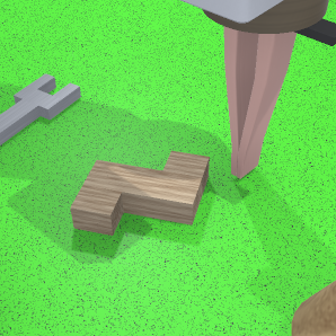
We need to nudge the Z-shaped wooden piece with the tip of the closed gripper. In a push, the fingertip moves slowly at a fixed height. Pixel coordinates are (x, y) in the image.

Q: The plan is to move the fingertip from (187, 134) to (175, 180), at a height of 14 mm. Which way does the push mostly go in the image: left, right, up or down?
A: down

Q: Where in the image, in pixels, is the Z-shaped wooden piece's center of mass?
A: (143, 191)

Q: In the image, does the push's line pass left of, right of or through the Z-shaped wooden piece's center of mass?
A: Right of it

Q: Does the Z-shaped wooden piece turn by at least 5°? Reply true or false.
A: true
